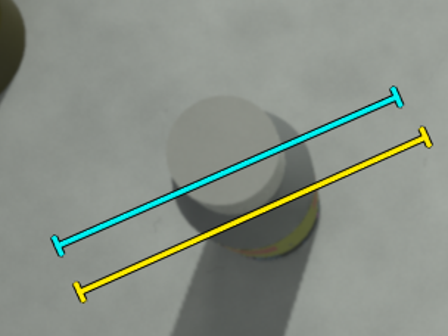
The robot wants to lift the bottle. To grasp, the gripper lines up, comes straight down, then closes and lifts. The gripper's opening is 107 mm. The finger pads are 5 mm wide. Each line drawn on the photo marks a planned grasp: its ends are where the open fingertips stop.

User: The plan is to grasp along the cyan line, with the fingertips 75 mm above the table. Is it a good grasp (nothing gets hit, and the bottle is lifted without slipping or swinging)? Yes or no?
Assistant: Yes
